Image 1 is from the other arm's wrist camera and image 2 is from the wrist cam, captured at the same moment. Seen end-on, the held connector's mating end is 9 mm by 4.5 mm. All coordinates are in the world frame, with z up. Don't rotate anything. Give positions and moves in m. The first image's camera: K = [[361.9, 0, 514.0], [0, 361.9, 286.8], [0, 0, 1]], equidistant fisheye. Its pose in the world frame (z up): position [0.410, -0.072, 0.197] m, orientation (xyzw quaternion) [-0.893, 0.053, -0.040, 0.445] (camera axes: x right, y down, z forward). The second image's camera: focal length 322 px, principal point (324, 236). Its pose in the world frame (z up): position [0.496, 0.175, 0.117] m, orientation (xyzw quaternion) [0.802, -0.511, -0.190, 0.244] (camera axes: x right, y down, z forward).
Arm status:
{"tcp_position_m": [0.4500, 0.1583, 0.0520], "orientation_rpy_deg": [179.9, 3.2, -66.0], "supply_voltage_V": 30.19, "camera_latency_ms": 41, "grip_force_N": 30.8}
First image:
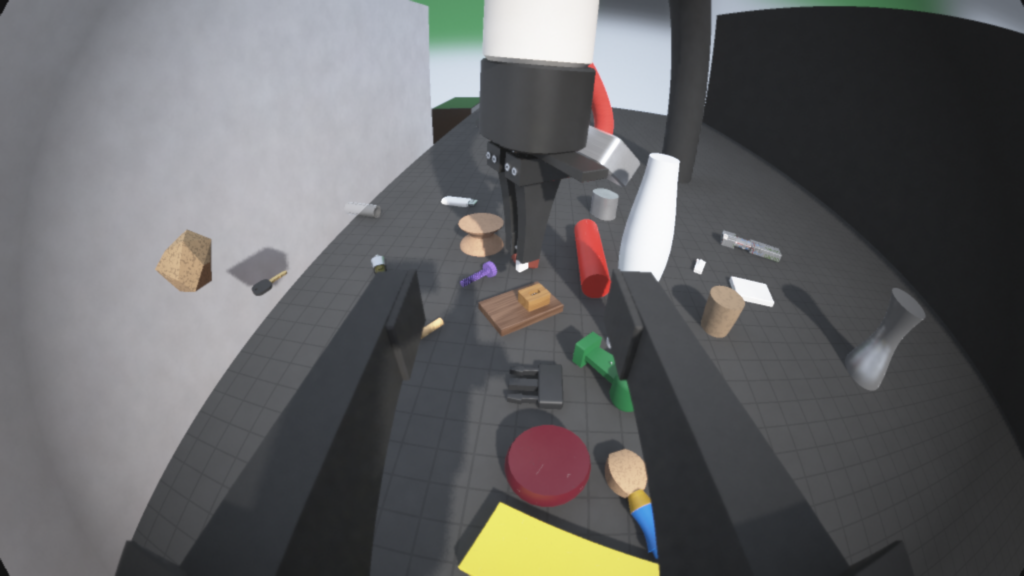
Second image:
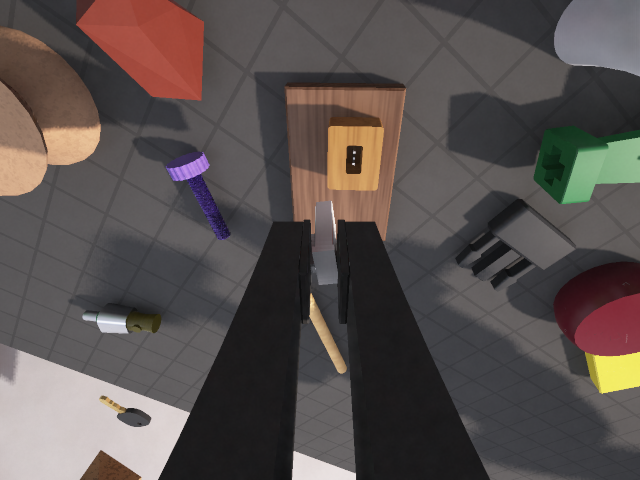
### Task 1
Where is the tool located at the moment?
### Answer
[0.4500, 0.1583, 0.0520]

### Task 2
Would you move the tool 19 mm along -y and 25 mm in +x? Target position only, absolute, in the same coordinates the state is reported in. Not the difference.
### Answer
[0.4750, 0.1393, 0.0520]
